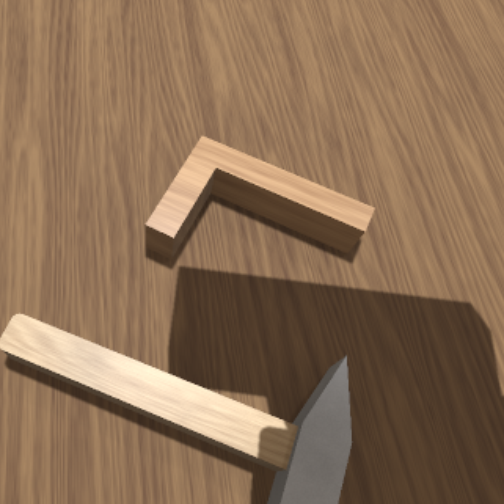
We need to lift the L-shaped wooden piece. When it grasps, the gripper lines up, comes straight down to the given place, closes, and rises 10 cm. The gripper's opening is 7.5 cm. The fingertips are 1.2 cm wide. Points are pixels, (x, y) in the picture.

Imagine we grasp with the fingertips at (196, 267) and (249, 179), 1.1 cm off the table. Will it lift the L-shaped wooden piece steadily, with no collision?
No.
